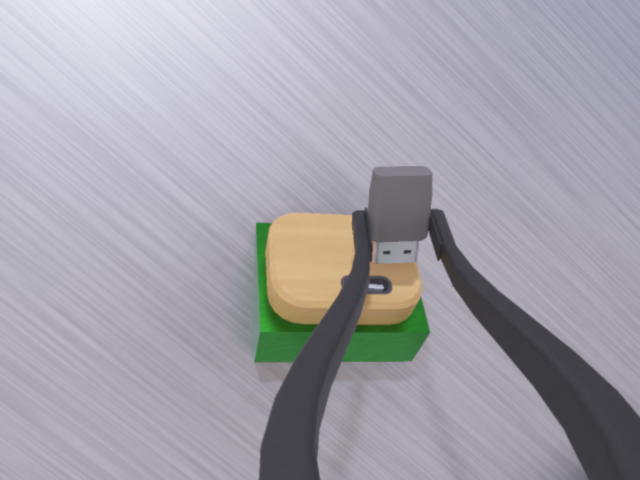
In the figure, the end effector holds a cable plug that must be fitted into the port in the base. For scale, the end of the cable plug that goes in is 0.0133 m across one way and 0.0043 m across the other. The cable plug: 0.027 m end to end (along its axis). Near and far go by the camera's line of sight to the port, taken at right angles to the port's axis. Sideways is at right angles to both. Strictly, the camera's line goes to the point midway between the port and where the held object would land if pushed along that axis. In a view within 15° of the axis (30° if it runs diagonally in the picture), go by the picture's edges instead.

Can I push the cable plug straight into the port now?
No. Tilt the cable plug's rear end 16° to the right and 18° toward the viewer, pivoting on its tip. Move the cable plug 4.4 mm to the left and 3.2 mm toward the viewer. Then push it straight in.
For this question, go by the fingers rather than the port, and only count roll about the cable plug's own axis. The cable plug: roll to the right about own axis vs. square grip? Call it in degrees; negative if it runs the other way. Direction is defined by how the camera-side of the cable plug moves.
5
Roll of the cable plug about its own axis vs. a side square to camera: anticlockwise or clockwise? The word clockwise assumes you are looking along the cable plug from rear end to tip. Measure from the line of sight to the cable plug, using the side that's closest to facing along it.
anticlockwise
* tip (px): x=394, y=260
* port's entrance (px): x=366, y=284
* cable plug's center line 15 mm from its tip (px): x=398, y=211
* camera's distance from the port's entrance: 16.9 cm
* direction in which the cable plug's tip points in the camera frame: [-0.02, 0.89, 0.46]
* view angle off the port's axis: 38°
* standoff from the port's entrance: 11.3 mm
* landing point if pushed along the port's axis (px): x=383, y=283
